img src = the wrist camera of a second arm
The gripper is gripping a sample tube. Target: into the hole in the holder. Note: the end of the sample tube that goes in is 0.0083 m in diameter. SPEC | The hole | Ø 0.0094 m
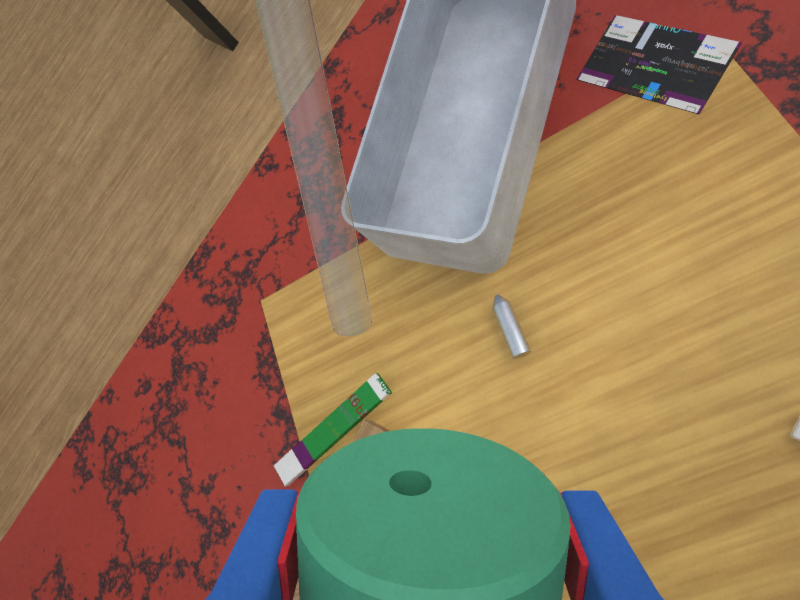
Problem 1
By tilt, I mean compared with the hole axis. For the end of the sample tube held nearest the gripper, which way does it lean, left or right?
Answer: left

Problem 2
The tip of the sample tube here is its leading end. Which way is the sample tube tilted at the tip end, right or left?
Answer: Right

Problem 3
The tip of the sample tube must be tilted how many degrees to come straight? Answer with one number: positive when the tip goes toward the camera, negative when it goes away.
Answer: +9°

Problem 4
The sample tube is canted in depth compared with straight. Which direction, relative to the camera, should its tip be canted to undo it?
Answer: Toward the camera

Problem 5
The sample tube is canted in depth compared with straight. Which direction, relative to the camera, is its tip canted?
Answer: Away from the camera

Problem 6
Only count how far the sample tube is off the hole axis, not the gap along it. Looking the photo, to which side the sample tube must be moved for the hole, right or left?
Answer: Right

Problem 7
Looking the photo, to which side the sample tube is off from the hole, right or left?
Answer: Left

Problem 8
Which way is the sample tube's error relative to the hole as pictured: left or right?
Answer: Left
